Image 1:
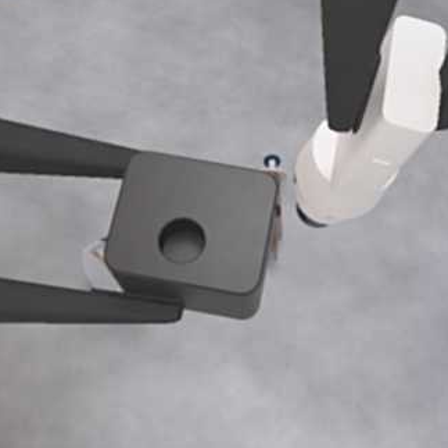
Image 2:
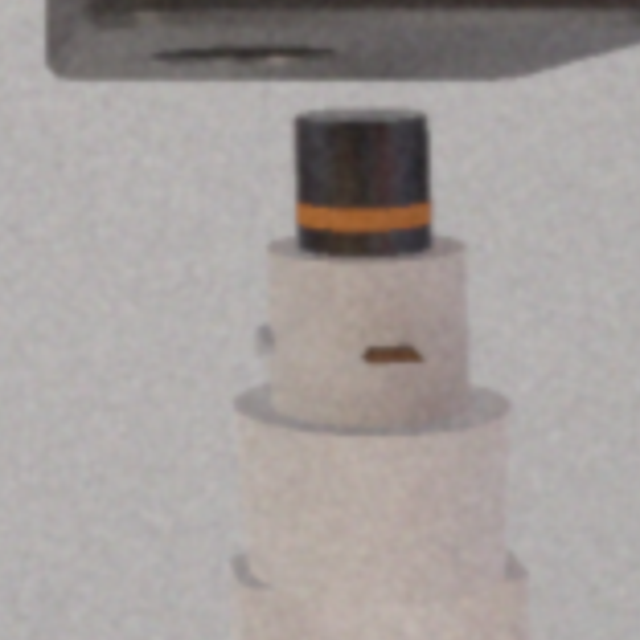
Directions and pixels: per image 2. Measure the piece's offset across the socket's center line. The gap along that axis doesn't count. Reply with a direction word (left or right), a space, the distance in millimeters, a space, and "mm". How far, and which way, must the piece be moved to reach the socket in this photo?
left 7.6 mm
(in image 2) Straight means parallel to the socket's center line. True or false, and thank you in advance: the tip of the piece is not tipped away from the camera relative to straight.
True
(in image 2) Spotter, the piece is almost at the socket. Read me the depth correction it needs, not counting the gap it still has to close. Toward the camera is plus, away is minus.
+33.6 mm
